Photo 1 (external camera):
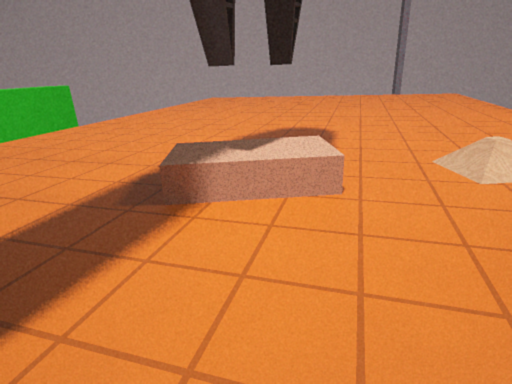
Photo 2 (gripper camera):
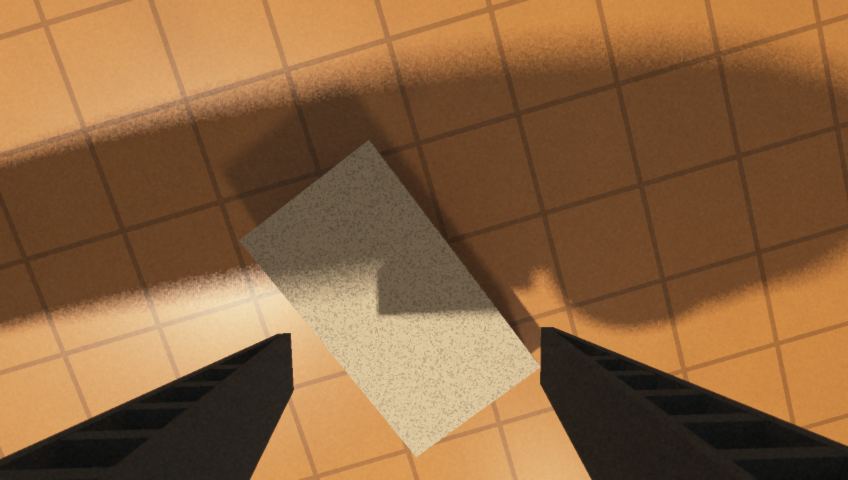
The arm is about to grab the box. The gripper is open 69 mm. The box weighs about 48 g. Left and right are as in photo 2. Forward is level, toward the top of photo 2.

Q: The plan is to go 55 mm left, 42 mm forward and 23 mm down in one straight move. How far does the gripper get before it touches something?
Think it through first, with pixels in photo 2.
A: Path of the gripper's tip: (417, 358) to (241, 203)
Height above the table: 81 mm to 58 mm
Nothing is in the way.
Answer: All the way
